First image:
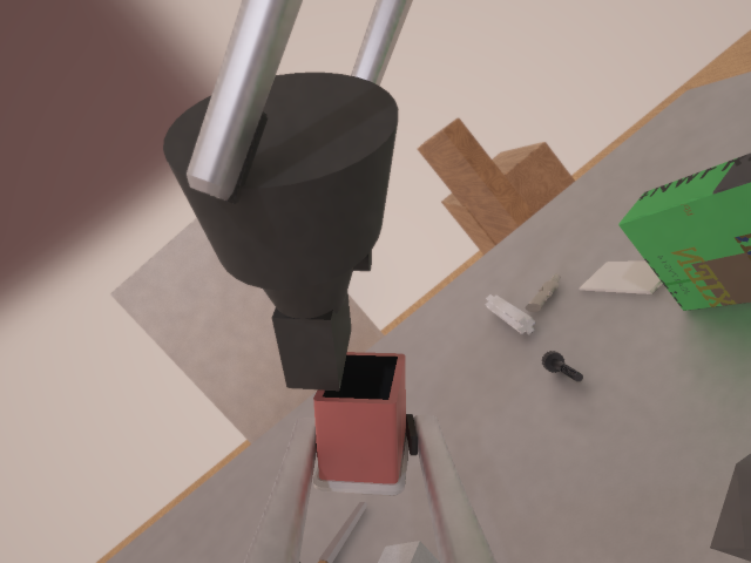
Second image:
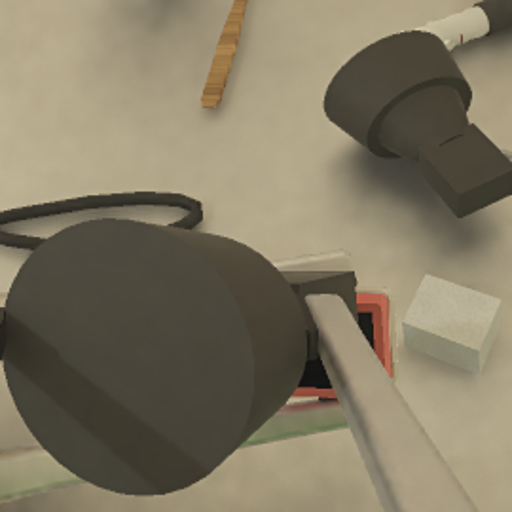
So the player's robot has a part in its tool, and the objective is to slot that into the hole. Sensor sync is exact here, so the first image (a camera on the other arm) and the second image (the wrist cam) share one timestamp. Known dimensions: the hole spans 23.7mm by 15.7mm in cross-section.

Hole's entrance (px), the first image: (362, 375)
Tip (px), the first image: (321, 359)
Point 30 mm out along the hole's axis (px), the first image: (358, 260)
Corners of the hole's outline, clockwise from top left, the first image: (340, 354), (398, 356), (388, 399), (321, 397)
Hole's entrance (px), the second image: (317, 350)
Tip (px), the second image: (313, 301)
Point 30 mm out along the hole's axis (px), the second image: (296, 375)
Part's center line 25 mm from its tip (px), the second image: (248, 318)
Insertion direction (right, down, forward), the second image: [0.29, 0.10, 0.95]
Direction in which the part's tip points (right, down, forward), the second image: [0.62, 0.04, 0.79]
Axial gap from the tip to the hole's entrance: 3.9 mm
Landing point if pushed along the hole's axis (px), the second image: (315, 299)
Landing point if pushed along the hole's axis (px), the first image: (322, 373)
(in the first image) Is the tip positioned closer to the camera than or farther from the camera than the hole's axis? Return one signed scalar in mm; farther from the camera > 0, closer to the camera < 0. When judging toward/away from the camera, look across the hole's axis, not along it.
2.4
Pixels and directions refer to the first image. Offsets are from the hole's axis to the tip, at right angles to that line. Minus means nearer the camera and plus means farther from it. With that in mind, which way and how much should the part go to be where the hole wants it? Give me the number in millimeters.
-2.4 mm
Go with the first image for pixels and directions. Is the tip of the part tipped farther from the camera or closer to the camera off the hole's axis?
Farther
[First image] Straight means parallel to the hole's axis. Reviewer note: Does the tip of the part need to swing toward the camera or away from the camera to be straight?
The tip needs to swing 21° toward the camera.
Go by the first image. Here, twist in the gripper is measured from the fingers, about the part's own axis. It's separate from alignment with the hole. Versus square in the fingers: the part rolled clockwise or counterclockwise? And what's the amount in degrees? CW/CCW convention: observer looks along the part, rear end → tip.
1° counterclockwise
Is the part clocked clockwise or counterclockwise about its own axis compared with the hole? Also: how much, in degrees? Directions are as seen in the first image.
1° counterclockwise
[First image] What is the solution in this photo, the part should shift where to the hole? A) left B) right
B
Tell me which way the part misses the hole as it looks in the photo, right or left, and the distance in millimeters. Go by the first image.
Left, 10.2 millimeters
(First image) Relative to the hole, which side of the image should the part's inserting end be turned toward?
Left
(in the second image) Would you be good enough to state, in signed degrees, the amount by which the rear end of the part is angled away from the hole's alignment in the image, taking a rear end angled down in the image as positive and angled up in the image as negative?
+2°
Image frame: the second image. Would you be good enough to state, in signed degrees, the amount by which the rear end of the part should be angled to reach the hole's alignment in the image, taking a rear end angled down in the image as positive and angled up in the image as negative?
-2°
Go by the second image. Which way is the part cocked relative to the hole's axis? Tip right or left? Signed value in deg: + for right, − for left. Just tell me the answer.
21
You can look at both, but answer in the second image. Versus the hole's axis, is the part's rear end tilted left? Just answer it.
Yes
